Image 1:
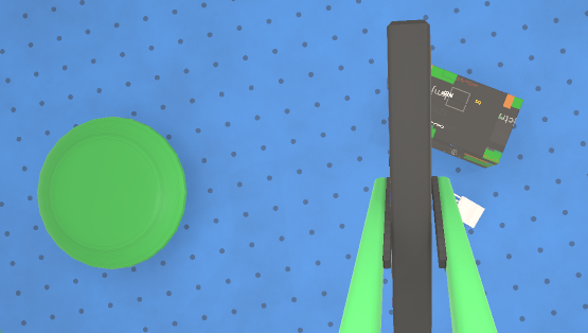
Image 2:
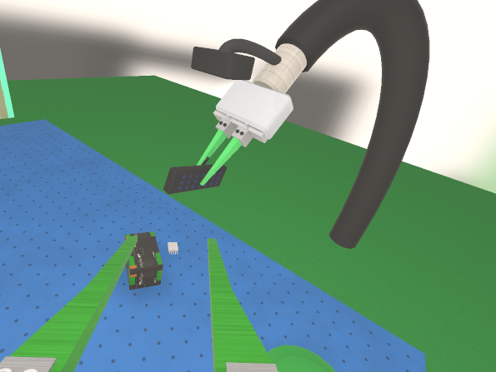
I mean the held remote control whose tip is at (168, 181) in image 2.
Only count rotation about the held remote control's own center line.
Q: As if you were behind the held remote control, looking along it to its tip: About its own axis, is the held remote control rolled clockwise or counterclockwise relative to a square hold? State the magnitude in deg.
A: Counterclockwise, 4.3°

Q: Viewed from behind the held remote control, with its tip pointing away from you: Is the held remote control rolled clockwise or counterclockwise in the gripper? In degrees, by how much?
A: Counterclockwise, 4.3°

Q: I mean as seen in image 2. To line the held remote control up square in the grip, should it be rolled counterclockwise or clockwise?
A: Counterclockwise

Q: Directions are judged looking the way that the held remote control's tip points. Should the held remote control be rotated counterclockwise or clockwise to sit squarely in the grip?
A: Clockwise

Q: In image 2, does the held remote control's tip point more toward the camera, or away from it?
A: Toward
